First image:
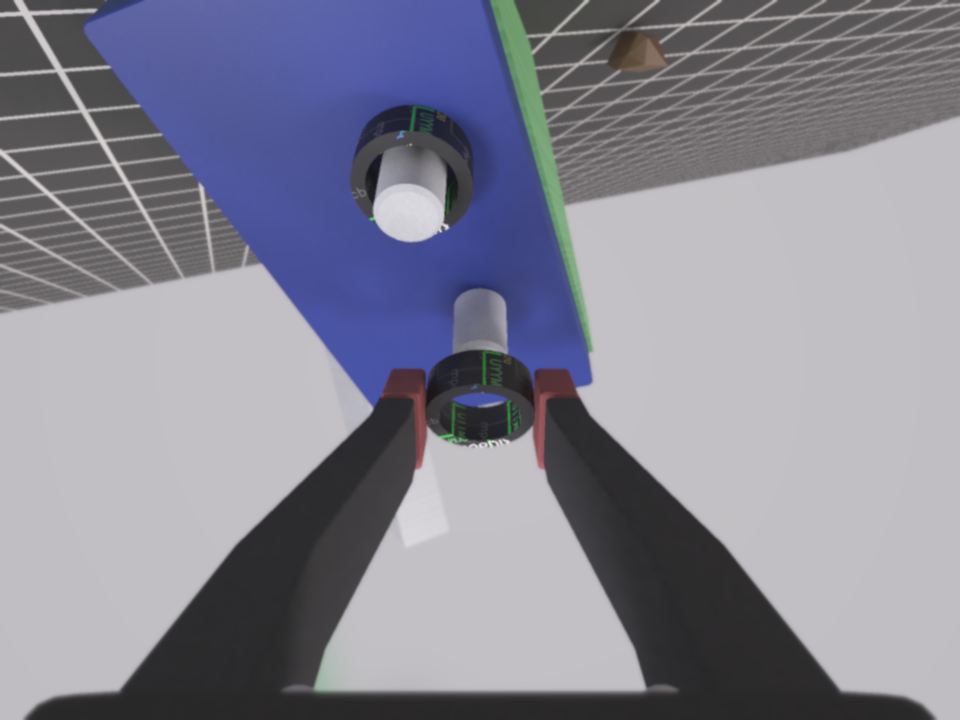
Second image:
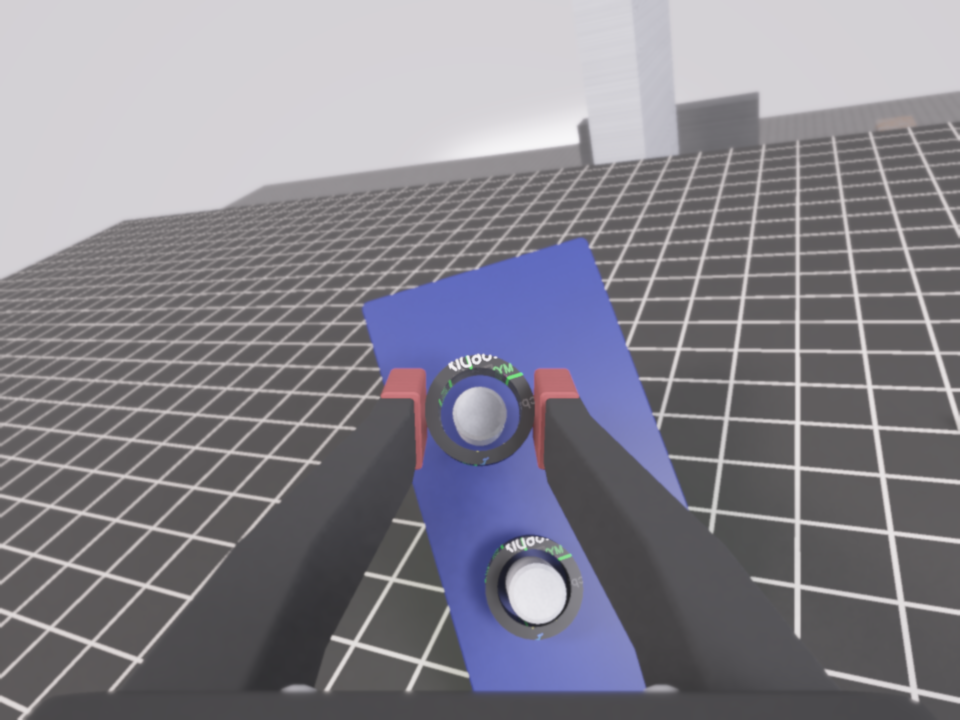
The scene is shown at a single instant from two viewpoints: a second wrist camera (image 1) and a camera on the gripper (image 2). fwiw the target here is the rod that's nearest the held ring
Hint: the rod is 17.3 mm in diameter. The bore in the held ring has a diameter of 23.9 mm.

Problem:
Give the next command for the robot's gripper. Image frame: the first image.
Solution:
It's lined up and straight, so slide it straight on.
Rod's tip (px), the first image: (480, 361)
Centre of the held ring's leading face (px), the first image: (479, 383)
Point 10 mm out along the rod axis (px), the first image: (480, 387)
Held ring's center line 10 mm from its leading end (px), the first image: (480, 410)
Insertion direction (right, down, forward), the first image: [0.00, -0.76, 0.64]
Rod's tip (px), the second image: (479, 413)
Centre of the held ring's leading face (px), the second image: (480, 414)
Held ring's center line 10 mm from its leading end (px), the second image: (479, 409)
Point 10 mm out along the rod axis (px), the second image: (479, 408)
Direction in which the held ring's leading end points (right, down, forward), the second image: [0.00, 0.21, 0.98]
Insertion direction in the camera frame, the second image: [0.00, 0.21, 0.98]
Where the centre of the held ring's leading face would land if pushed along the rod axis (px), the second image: (480, 417)
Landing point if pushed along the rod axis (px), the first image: (479, 358)
